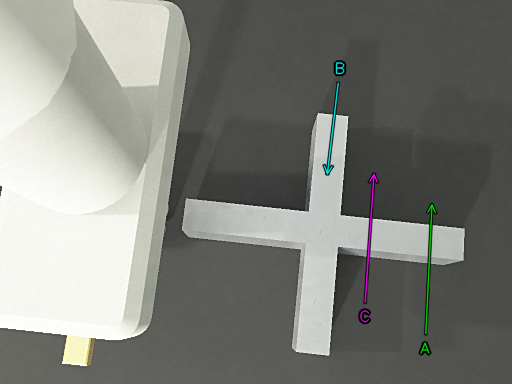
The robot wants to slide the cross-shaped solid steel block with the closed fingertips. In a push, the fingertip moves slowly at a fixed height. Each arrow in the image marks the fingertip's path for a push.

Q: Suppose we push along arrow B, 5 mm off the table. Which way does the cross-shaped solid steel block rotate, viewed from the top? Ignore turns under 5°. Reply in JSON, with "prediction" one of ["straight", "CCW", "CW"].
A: {"prediction": "straight"}
